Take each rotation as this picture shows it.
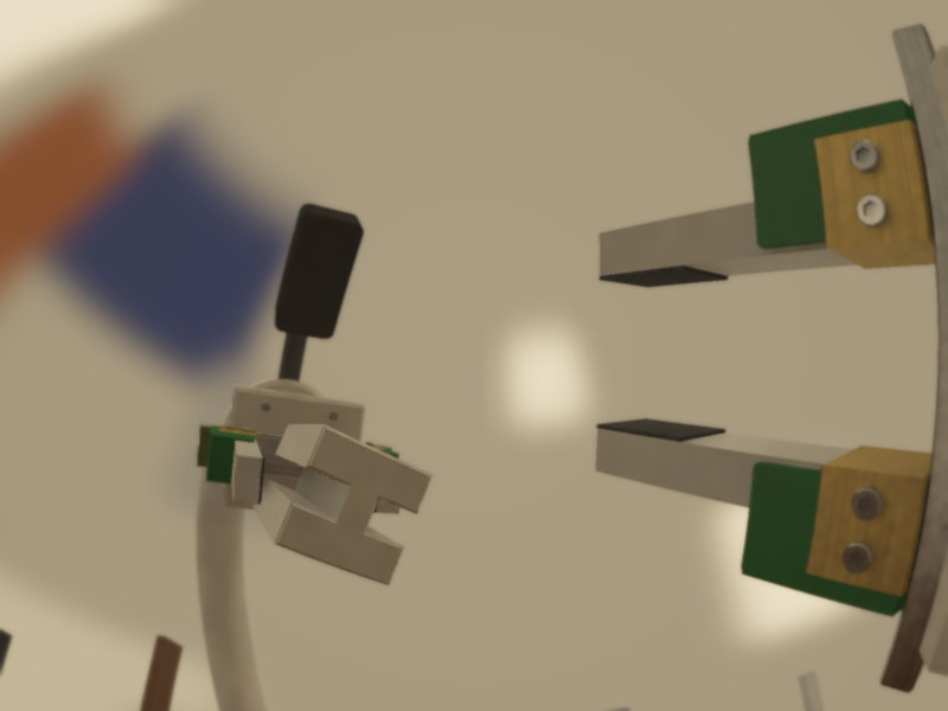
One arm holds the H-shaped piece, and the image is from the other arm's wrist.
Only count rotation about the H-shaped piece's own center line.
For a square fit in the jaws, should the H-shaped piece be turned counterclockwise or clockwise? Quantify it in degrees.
18.5° counterclockwise
